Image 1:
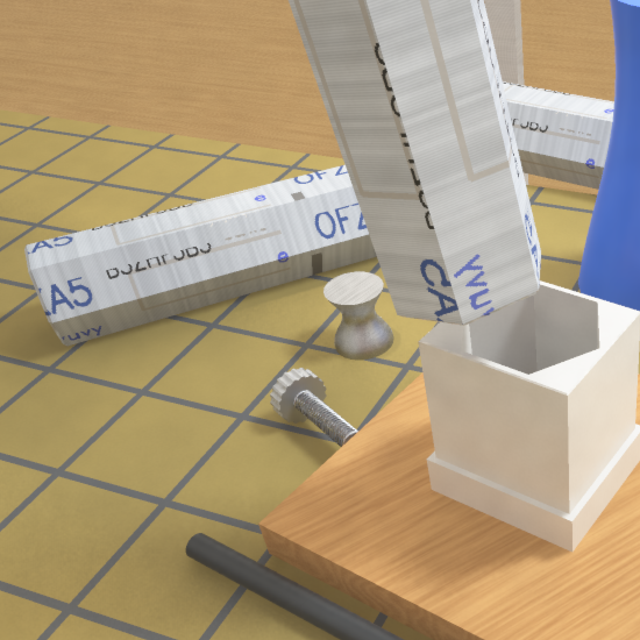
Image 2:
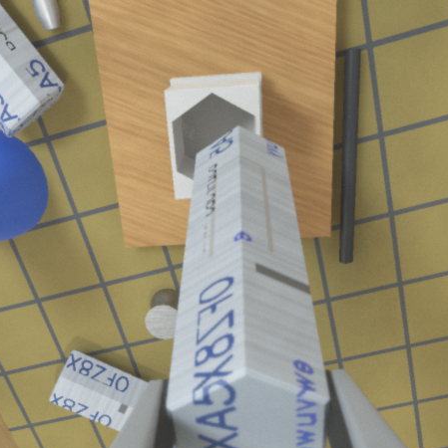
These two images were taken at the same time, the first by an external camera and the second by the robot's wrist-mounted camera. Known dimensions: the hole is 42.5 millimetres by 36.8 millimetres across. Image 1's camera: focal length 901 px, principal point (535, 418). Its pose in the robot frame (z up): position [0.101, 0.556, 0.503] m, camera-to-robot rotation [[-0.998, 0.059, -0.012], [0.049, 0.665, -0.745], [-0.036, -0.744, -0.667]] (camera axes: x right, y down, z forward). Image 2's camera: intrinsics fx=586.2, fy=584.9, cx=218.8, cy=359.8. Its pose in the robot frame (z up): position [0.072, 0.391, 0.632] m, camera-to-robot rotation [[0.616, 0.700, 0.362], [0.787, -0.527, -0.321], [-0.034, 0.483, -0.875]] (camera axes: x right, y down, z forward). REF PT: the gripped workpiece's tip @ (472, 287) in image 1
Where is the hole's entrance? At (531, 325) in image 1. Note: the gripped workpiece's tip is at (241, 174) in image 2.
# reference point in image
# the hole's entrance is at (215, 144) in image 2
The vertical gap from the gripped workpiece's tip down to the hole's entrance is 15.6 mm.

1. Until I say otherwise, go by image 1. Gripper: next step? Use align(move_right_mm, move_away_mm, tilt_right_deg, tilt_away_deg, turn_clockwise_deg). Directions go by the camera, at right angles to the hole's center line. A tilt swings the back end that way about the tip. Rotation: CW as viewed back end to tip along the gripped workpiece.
align(14.8, 3.0, 10, -7, 0)

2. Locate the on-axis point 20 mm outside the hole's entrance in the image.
(528, 262)

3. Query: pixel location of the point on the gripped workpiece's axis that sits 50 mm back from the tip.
(416, 93)

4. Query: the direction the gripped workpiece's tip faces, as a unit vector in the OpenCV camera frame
[0.21, 0.79, 0.57]

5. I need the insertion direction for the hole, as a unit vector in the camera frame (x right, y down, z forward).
[0.04, 0.74, 0.67]

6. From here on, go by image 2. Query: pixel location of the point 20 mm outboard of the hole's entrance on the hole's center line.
(213, 152)

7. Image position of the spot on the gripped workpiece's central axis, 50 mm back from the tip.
(243, 230)

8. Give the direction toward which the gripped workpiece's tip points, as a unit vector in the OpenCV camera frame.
[0.02, -0.65, 0.76]

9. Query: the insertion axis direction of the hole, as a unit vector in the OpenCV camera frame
[0.03, -0.48, 0.88]

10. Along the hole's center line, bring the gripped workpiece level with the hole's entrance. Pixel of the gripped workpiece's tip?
(241, 167)

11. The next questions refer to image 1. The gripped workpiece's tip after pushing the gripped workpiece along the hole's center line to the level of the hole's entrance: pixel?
(476, 335)
